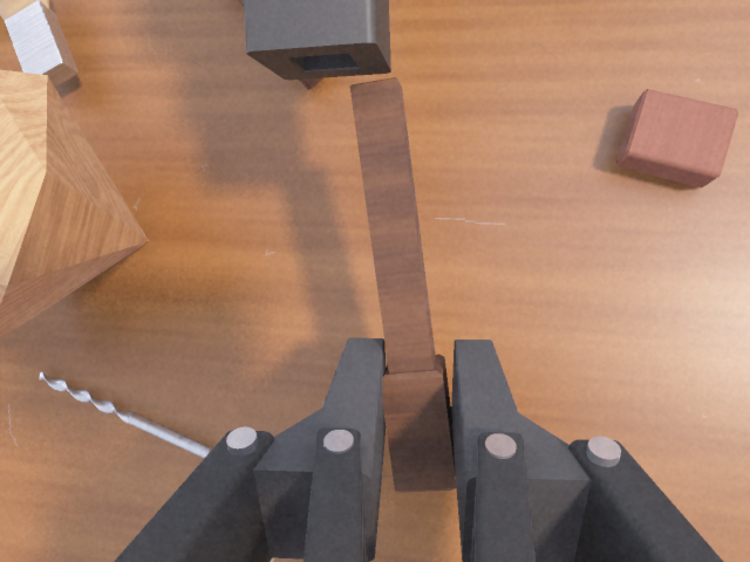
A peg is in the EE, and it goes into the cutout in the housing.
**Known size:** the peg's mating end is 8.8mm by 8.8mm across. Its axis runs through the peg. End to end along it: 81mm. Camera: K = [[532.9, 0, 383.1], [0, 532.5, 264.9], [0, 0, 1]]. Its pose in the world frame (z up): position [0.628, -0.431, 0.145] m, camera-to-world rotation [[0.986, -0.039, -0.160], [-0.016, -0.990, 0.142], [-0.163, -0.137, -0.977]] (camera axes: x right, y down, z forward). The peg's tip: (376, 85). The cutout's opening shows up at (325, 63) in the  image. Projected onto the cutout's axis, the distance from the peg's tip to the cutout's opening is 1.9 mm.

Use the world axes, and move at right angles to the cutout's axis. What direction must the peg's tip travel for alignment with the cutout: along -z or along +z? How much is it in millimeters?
+z, 11 mm
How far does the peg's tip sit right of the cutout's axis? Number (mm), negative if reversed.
9
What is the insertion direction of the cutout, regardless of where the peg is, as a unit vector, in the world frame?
[0.02, 0.96, 0.26]
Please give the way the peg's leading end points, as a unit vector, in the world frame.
[-0.07, 0.96, 0.27]
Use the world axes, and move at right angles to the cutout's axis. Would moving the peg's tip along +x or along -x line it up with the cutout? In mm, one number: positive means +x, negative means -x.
-7
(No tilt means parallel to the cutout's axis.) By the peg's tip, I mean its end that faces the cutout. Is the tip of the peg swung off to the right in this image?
No.
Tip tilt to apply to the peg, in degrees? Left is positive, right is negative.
-6°
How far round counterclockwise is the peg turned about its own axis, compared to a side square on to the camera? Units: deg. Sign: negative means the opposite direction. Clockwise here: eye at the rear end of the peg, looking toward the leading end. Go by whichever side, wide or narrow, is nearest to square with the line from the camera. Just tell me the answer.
7
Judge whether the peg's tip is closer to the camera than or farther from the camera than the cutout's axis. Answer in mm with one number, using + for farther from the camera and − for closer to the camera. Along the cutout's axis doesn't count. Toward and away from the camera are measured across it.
10
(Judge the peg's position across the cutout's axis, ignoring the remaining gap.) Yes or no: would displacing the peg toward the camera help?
Yes
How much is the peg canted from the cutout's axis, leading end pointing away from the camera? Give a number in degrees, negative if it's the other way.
0
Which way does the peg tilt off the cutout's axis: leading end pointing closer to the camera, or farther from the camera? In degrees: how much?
0°
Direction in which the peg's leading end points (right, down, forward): [-0.13, -0.98, -0.12]
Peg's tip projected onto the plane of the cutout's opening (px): (376, 75)
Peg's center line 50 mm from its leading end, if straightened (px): (385, 338)
